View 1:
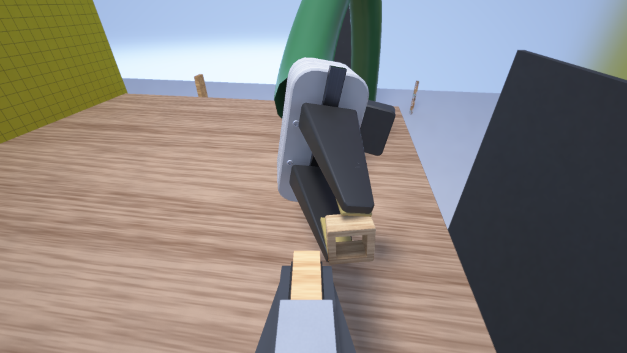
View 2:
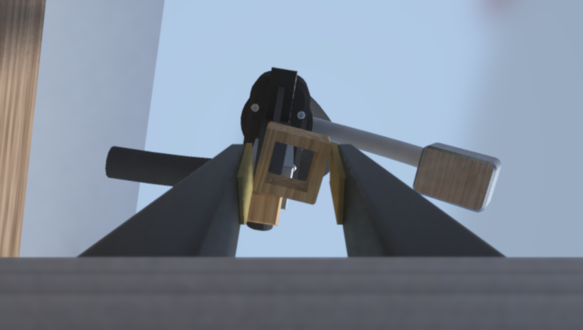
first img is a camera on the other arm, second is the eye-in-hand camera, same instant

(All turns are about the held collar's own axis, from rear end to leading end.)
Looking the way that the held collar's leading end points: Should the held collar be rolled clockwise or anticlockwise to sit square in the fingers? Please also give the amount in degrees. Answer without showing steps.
anticlockwise, 15°
